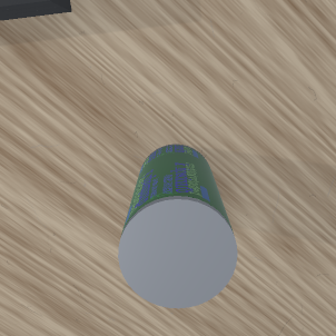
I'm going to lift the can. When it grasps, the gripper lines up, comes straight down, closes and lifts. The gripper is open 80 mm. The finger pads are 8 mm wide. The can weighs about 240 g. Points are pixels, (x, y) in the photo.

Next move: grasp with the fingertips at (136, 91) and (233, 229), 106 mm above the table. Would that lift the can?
No.
